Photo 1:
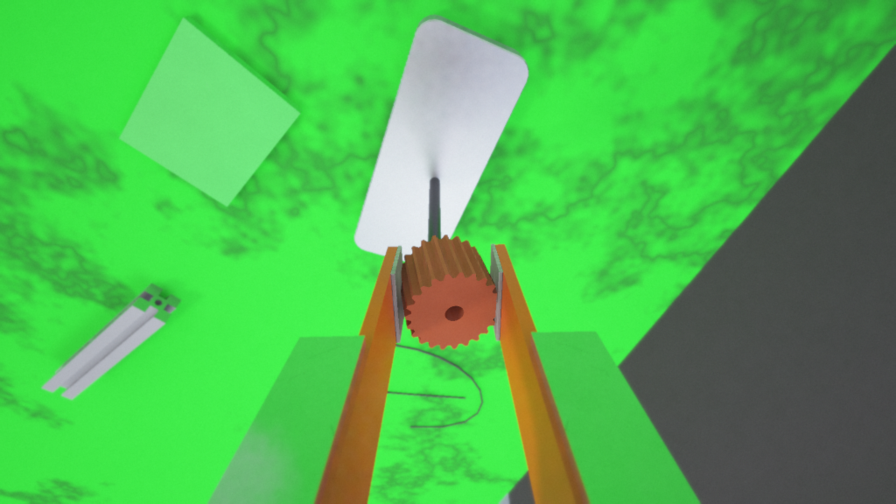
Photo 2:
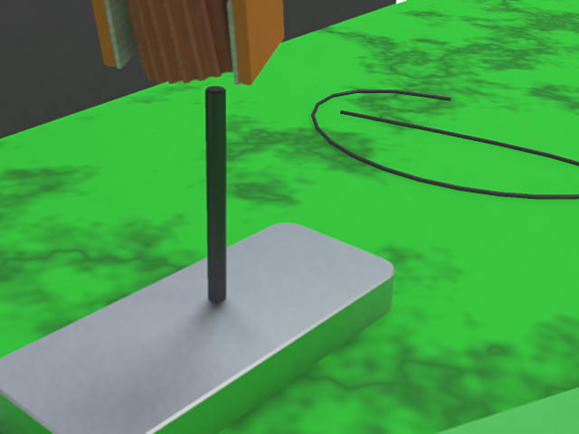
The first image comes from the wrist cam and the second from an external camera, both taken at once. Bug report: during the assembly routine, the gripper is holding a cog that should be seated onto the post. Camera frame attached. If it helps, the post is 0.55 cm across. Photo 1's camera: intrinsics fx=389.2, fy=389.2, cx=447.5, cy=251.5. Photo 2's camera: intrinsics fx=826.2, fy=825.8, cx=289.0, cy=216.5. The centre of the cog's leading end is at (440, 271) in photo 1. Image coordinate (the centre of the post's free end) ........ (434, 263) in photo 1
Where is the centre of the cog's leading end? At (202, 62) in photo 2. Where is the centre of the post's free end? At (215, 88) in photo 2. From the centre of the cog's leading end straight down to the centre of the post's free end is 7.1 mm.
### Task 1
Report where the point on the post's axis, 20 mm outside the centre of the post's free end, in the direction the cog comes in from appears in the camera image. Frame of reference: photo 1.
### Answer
(434, 303)
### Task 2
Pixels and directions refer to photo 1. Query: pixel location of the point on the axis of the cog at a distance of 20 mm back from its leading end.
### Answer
(452, 308)
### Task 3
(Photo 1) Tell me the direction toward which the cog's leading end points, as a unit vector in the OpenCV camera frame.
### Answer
[-0.20, -0.52, 0.83]
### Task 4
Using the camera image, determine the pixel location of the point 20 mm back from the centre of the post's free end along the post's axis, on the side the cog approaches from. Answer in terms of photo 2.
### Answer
(215, 9)
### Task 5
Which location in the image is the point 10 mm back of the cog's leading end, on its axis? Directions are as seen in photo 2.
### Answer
(193, 22)
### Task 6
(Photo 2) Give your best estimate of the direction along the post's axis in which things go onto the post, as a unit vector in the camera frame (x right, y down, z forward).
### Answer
[-0.03, 0.90, 0.44]
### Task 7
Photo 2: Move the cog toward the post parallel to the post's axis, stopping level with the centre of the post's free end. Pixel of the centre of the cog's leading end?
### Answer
(203, 89)
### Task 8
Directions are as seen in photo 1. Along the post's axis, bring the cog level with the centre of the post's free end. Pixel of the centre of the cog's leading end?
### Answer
(440, 258)
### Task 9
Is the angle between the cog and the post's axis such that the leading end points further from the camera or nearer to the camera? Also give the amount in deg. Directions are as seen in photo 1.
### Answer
further, 6.4 degrees
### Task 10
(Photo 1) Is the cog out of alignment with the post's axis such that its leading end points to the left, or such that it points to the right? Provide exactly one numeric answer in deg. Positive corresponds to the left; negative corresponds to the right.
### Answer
9.8
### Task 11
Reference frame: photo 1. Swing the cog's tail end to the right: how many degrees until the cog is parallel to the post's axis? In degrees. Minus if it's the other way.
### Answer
-9.8
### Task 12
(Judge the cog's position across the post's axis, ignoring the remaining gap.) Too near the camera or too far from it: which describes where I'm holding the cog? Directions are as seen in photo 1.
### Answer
Too near the camera.
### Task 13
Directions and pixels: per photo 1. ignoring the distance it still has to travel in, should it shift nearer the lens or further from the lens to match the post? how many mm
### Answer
further from the lens, 2.4 mm
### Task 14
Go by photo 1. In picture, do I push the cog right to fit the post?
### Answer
No
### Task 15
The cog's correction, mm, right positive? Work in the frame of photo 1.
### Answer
-2.4 mm
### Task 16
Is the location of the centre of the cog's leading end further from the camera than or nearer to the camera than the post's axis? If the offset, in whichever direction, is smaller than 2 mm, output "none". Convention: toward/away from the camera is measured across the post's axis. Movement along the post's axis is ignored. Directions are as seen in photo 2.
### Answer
none
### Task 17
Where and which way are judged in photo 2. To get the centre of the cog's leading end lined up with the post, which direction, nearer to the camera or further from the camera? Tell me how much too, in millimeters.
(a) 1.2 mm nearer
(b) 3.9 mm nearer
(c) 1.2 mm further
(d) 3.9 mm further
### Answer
c
